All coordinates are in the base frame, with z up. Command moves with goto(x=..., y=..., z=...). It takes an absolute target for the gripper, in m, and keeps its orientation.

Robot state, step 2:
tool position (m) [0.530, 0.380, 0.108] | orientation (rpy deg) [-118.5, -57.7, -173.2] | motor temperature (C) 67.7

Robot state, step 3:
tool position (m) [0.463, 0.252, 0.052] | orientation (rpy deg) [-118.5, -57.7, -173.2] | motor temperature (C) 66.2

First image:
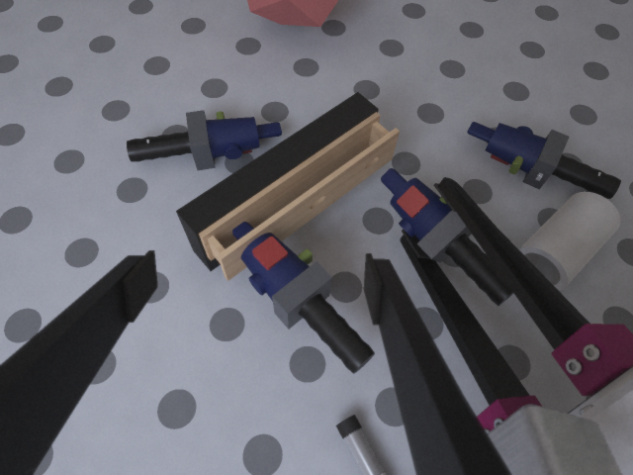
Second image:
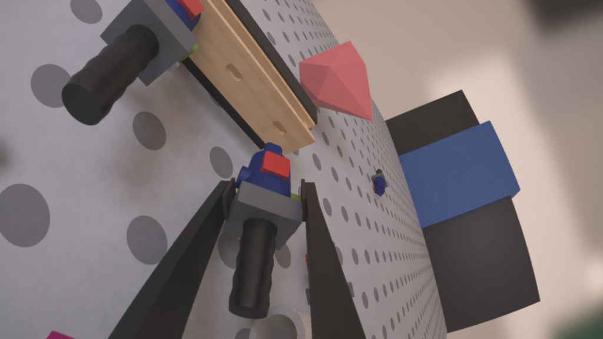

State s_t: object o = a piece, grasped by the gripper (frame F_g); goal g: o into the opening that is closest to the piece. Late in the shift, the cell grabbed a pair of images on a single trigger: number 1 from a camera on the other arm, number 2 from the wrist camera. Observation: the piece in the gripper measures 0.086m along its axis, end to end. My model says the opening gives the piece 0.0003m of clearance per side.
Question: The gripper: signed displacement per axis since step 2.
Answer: [-0.067, -0.128, -0.056]
